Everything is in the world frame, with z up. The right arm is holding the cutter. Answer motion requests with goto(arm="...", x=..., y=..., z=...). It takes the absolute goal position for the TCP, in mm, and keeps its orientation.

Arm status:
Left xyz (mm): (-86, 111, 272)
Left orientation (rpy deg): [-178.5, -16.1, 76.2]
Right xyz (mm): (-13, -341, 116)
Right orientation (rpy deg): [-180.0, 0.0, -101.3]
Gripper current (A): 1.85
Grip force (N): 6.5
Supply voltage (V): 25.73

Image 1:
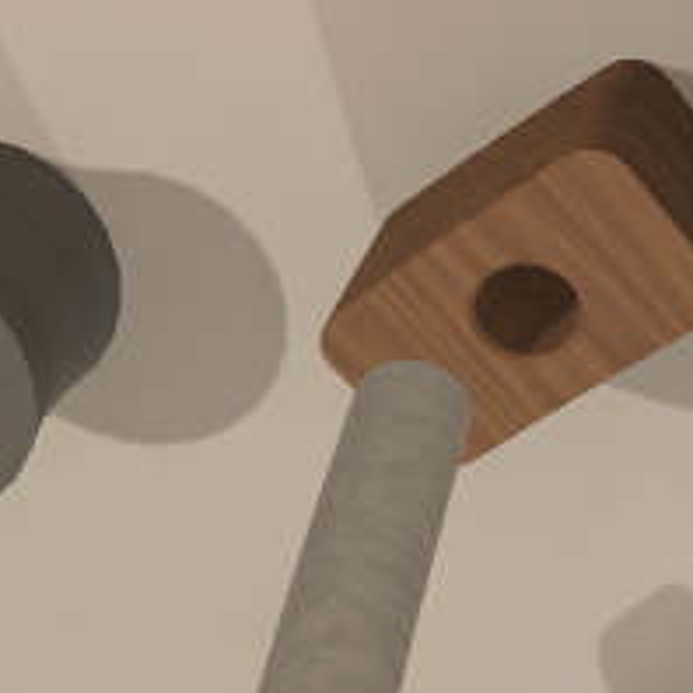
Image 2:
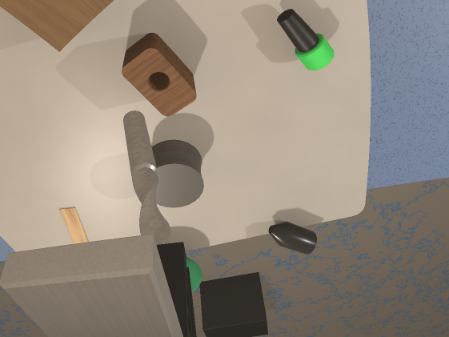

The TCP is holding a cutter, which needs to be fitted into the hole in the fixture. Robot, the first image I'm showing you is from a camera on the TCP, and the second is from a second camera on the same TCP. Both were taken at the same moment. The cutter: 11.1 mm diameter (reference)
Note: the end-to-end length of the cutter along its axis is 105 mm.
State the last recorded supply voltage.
25.73 V
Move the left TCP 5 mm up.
goto(arm="left", x=-86, y=111, z=277)
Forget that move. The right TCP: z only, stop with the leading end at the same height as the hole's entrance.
goto(arm="right", x=-13, y=-341, z=78)
